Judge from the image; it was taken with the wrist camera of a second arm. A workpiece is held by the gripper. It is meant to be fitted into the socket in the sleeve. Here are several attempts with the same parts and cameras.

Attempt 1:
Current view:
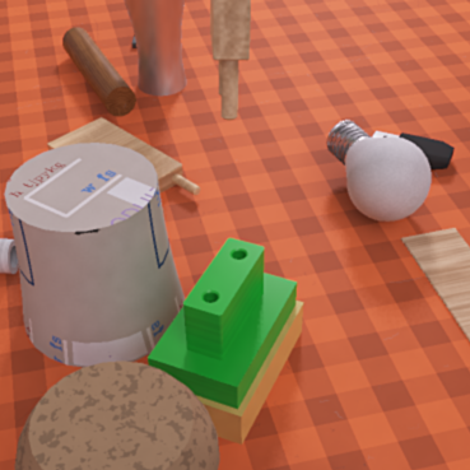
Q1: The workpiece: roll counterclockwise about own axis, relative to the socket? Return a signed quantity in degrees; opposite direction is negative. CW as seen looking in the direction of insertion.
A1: 26
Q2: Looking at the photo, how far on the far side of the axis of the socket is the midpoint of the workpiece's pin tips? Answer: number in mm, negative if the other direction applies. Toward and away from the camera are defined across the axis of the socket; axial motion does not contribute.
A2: 7

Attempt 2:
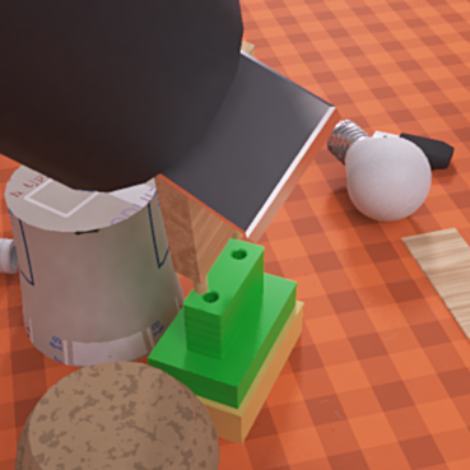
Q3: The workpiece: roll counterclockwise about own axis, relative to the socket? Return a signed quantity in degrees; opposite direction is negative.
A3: -6
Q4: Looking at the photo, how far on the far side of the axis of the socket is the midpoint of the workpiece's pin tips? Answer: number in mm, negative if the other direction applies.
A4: -1

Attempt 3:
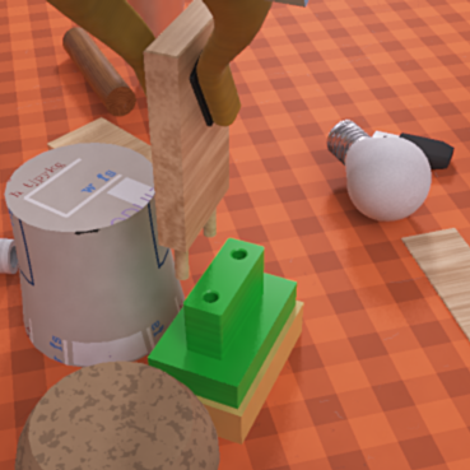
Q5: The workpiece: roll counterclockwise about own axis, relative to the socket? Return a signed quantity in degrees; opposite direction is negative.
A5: 2
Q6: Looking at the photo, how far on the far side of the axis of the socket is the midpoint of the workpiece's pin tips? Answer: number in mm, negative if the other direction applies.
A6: 7

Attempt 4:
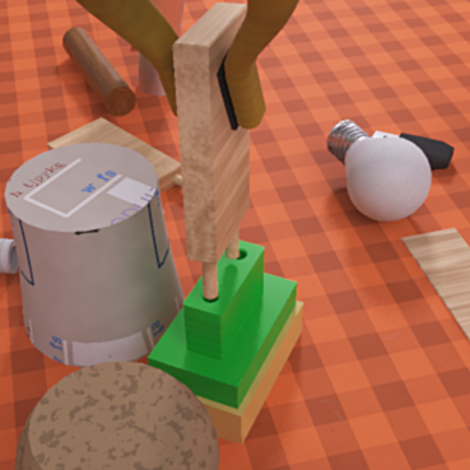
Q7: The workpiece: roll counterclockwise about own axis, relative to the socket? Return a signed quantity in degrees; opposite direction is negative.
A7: 7
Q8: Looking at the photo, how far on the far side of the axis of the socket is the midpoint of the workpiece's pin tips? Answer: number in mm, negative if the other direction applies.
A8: -4

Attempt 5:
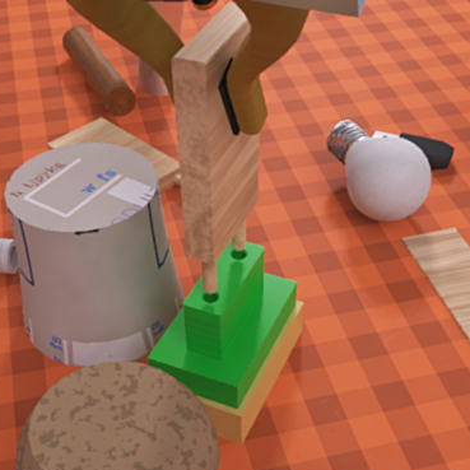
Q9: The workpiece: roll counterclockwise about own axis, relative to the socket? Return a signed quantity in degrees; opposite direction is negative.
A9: 0
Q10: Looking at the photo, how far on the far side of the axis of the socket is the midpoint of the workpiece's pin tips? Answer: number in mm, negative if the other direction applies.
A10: 0
